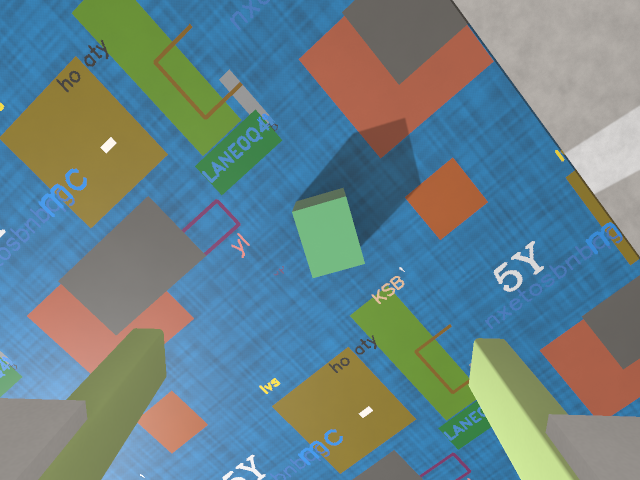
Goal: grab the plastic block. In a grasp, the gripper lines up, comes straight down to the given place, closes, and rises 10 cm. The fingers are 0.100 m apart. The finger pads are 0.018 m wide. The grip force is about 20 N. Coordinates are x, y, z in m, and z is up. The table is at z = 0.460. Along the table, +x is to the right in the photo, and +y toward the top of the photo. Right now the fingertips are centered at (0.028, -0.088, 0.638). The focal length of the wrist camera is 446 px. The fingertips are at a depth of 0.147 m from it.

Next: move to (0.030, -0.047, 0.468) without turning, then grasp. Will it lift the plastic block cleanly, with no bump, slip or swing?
No
